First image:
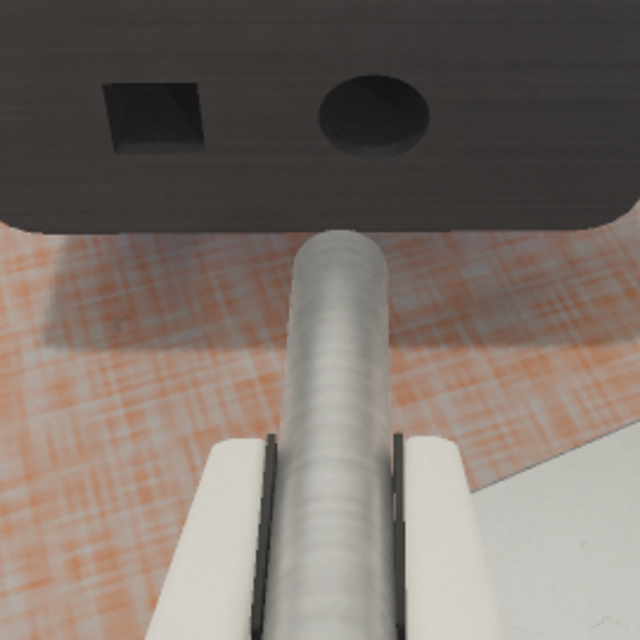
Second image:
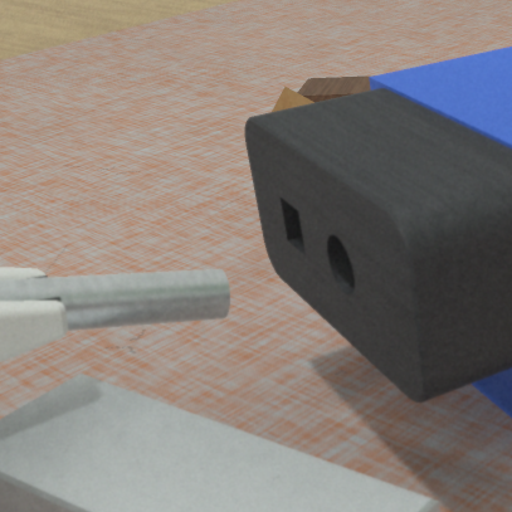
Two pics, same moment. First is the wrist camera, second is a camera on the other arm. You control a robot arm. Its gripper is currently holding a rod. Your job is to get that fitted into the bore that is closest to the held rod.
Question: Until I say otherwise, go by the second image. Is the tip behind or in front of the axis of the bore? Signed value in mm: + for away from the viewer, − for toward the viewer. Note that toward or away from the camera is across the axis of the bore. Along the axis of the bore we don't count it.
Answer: 3

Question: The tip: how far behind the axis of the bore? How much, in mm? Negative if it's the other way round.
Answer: 3

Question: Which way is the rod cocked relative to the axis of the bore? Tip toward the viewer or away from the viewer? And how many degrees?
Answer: away, 7 deg

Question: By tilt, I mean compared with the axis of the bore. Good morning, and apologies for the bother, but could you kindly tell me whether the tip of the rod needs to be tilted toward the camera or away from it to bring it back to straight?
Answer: Toward

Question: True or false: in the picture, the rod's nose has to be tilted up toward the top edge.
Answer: True

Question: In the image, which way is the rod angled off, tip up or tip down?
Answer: Tip down
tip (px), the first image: (340, 269)
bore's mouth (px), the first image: (374, 118)
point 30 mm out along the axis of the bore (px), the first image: (373, 354)
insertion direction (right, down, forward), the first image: [-0.02, -0.67, 0.74]
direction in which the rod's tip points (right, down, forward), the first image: [-0.03, -0.47, 0.88]
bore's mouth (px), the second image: (340, 265)
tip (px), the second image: (221, 293)
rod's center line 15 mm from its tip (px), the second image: (128, 299)
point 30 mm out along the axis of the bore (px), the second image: (168, 317)
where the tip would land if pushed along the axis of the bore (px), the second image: (333, 260)
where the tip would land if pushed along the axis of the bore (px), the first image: (344, 118)
